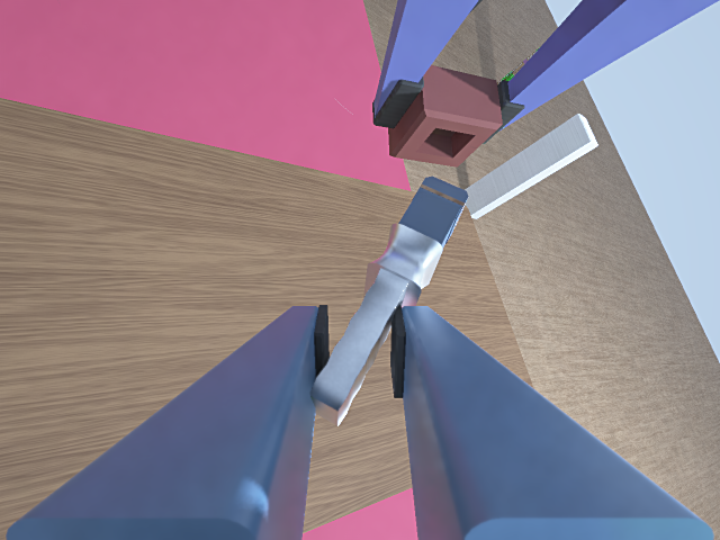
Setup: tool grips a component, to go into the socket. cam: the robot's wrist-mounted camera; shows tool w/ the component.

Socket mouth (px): [444, 143]
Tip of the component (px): [445, 194]
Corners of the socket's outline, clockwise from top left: [435, 127], [476, 135], [453, 158], [415, 152]
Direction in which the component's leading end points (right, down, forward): [0.47, -0.77, 0.42]
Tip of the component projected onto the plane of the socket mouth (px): [440, 141]
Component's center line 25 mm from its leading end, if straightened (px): [453, 280]

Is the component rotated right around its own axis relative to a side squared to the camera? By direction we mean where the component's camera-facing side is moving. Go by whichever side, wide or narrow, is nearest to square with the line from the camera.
No

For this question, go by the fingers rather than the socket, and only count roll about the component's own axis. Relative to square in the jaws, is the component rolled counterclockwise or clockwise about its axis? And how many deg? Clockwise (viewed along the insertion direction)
3° clockwise

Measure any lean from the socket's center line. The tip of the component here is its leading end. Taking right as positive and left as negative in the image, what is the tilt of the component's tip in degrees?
26°

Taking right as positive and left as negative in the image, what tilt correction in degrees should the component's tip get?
-26°

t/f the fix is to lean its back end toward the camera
false

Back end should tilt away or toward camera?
away

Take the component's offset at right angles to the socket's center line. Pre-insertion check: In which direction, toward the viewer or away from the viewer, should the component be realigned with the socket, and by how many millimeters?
Away from the viewer, 1.6 mm

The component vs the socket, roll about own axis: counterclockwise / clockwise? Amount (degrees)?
19° counterclockwise

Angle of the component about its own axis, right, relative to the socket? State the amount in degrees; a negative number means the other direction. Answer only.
-19
